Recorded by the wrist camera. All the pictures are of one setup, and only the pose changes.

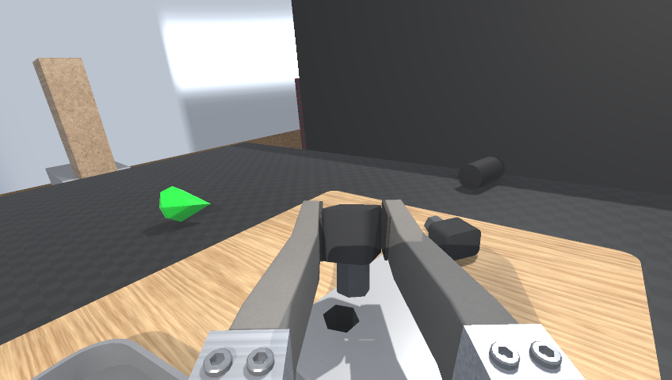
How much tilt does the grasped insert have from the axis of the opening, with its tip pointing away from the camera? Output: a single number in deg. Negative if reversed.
-21
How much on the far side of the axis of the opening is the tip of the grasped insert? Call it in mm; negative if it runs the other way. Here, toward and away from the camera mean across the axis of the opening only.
5.0
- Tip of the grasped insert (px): (353, 291)
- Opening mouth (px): (340, 317)
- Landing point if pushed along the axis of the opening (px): (353, 309)
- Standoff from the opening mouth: 9.9 mm

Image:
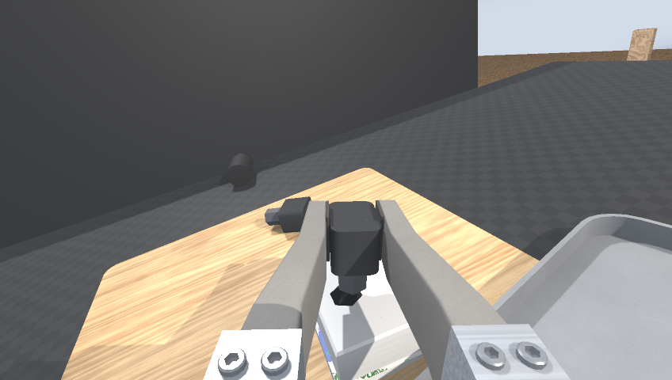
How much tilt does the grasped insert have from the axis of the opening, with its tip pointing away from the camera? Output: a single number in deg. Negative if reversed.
-2
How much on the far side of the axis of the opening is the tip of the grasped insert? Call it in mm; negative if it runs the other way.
-2.3
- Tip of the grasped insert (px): (351, 284)
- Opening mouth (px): (346, 294)
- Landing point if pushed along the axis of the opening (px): (353, 296)
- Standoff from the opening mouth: 7.7 mm
